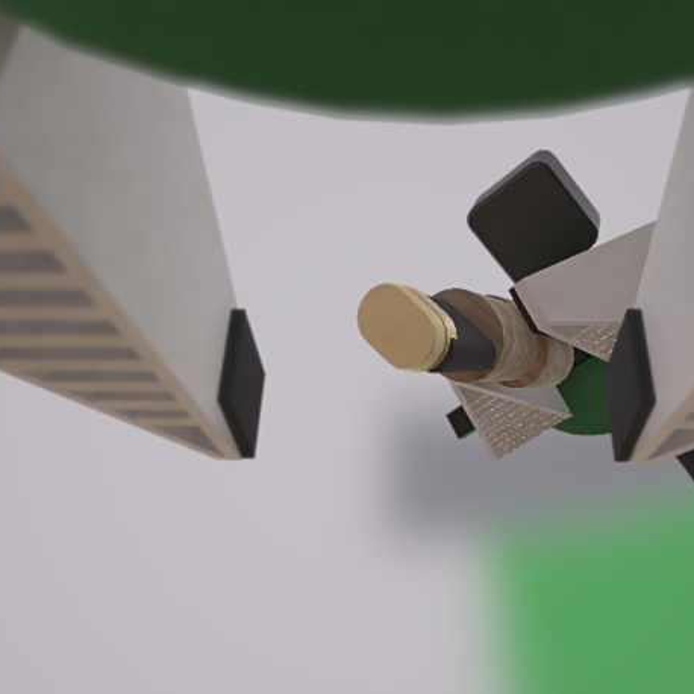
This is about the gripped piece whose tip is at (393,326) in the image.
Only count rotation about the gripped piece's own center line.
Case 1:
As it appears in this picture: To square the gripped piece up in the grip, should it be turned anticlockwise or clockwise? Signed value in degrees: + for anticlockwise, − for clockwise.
-18.9
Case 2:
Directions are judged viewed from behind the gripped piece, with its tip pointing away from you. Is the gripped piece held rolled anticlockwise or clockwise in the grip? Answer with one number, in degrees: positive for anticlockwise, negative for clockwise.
-18.9
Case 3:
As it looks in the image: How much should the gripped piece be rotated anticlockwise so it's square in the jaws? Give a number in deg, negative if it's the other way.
-18.9
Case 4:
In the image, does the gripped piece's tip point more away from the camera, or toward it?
Toward
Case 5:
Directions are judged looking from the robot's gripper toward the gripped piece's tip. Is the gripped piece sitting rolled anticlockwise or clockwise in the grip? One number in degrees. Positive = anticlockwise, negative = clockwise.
-18.9
